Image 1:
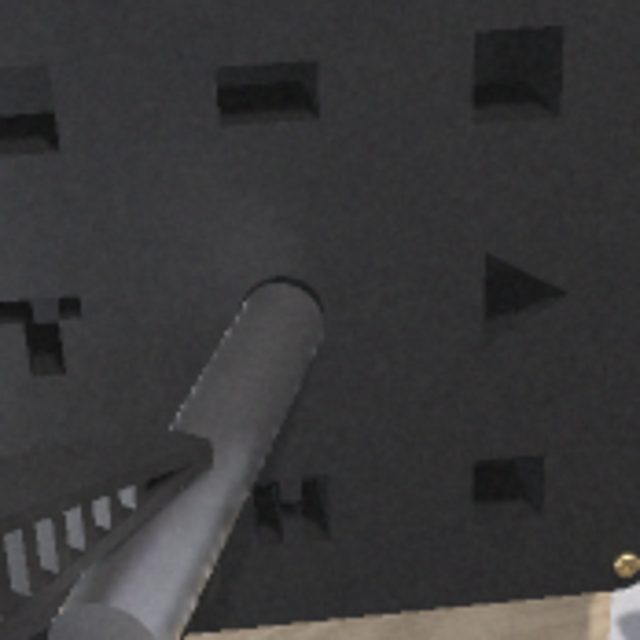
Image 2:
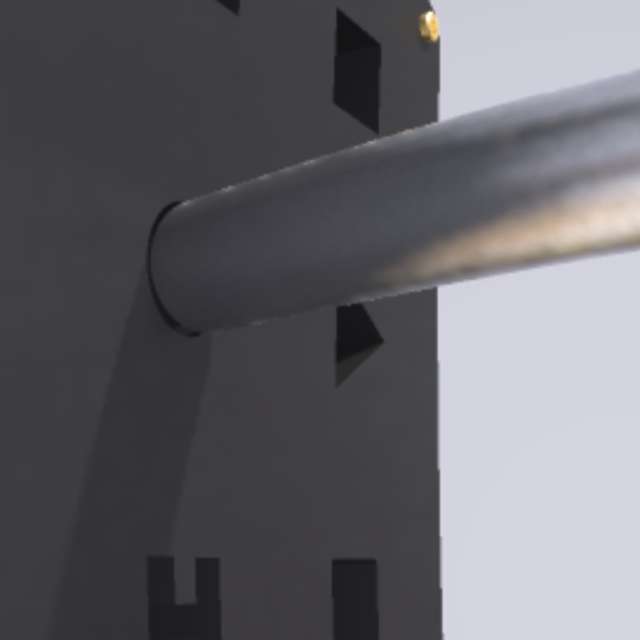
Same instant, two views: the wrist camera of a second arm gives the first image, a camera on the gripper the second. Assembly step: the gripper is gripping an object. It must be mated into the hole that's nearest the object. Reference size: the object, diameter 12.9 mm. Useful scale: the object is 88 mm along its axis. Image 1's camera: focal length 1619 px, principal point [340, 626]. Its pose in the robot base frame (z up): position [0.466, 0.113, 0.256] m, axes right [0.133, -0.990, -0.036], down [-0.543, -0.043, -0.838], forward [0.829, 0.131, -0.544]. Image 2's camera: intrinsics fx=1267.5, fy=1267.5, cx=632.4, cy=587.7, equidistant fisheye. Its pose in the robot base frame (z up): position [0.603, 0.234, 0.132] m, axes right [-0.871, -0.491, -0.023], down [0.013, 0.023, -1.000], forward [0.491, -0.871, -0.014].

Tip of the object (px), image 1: [282, 323]
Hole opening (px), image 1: [281, 317]
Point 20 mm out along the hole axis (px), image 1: [295, 370]
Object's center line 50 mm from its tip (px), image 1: [197, 481]
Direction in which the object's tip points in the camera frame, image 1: [0.18, -0.55, 0.81]
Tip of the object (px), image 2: [204, 266]
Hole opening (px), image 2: [186, 269]
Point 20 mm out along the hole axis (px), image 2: [373, 241]
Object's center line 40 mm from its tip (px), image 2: [545, 180]
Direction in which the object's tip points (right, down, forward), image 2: [-0.84, 0.00, 0.54]
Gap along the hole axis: 2.2 mm
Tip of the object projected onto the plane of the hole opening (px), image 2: [185, 269]
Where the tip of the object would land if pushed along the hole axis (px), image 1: [280, 318]
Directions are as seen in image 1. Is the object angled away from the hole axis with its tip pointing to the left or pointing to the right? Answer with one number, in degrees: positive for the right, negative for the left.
18
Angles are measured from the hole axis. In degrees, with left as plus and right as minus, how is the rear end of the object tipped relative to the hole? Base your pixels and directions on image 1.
+18°
